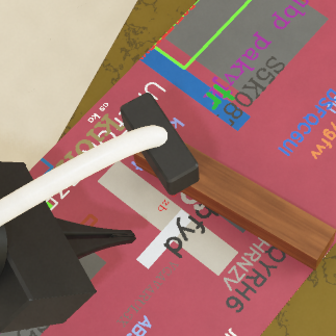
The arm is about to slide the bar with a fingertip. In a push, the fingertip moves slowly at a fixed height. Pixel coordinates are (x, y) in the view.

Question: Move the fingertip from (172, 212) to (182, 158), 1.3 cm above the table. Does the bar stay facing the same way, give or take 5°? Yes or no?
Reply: No
